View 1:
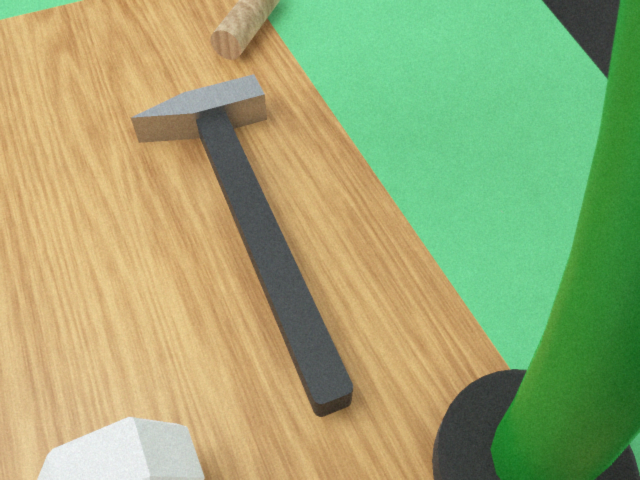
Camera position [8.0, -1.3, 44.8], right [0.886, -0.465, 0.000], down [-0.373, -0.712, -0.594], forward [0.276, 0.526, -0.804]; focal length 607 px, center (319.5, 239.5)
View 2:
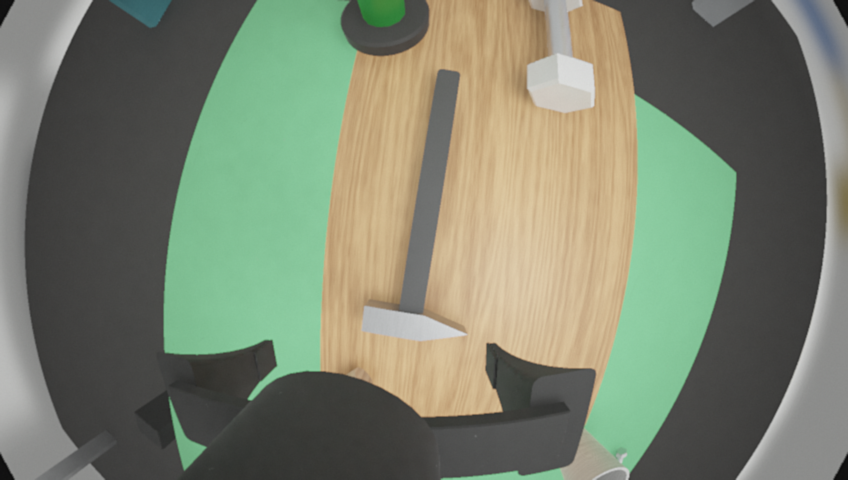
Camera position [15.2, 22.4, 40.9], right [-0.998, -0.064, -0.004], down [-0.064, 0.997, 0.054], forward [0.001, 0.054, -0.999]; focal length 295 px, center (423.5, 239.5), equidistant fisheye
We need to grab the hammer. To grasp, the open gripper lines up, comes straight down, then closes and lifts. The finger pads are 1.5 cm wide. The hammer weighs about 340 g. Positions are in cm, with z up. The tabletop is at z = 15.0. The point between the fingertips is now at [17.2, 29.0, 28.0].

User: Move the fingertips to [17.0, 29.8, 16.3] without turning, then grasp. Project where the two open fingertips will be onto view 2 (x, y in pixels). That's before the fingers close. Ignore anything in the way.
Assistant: [339, 308] and [460, 307]

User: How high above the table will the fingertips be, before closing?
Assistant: 1.3 cm

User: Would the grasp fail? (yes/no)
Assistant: no

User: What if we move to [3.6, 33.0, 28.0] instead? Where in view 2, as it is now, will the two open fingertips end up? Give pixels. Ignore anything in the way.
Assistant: [523, 431] and [663, 394]

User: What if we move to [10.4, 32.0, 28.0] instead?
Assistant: [401, 419] and [590, 398]

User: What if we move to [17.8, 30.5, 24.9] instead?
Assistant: [291, 353] and [463, 357]

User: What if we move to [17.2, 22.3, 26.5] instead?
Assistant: [285, 224] and [492, 218]
